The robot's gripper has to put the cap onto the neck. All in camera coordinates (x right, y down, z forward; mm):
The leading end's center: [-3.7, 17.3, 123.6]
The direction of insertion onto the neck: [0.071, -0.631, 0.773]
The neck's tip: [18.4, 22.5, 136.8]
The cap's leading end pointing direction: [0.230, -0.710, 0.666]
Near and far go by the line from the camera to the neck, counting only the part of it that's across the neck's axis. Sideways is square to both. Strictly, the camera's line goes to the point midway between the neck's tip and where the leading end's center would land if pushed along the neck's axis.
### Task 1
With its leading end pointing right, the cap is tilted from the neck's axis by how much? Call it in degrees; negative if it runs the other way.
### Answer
9
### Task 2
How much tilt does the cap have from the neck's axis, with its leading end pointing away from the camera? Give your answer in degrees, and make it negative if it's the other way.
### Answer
-7
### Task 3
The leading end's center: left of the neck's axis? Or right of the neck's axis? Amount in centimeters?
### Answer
Left, 2.1 cm
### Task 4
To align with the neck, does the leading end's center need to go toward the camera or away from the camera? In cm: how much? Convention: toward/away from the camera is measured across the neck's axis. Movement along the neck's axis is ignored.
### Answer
Away, 1.3 cm
